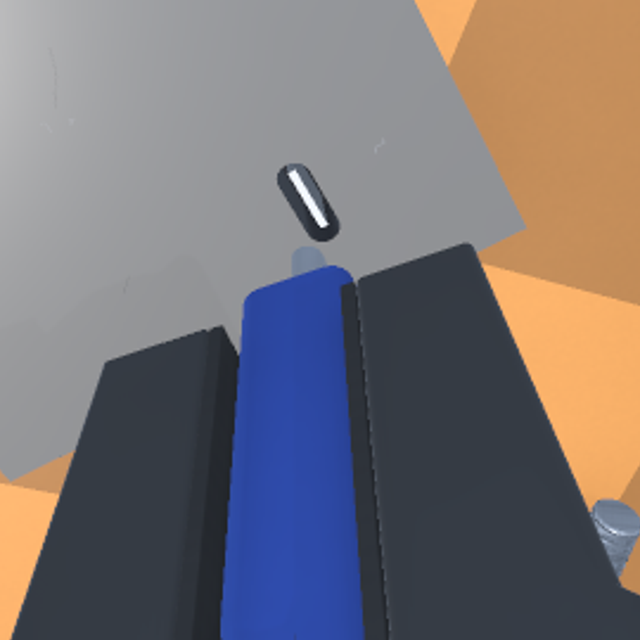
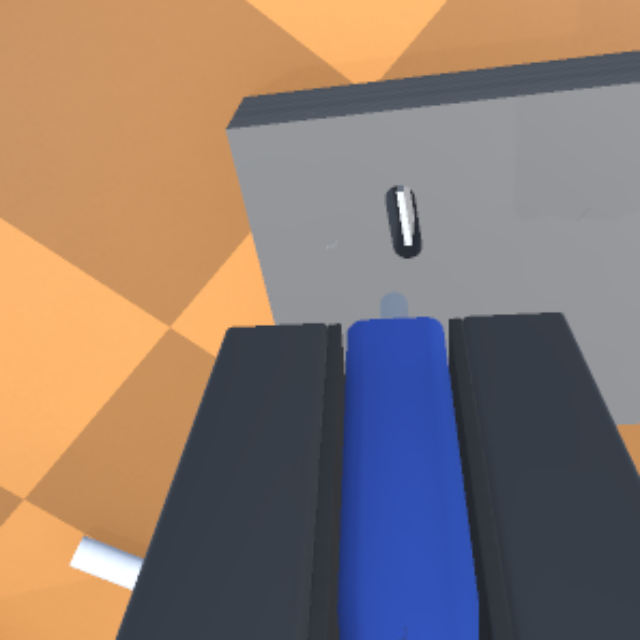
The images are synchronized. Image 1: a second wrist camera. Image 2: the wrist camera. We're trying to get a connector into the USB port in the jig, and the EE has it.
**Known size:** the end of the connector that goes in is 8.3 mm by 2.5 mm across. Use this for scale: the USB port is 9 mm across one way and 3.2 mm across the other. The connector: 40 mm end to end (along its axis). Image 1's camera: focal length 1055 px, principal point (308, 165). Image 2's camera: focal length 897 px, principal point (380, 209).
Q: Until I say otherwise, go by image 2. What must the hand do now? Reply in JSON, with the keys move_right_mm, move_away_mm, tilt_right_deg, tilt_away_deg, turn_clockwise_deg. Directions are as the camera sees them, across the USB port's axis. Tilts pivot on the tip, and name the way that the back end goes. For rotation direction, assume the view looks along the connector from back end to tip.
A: {"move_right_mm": -0.3, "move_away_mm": -1.6, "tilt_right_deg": -5, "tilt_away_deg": 1, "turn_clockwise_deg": -6}
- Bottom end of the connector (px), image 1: (321, 287)
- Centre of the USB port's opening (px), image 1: (308, 203)
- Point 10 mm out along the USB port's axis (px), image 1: (320, 258)
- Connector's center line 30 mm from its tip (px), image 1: (334, 614)
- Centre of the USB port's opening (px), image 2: (403, 222)
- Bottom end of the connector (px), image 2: (395, 328)
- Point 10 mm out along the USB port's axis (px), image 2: (398, 273)
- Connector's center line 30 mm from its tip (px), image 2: (408, 610)
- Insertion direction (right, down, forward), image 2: [0.08, -0.48, 0.87]
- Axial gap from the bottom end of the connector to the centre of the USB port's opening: 16.9 mm
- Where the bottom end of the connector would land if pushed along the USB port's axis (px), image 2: (404, 235)
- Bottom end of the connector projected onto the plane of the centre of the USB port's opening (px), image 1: (301, 189)
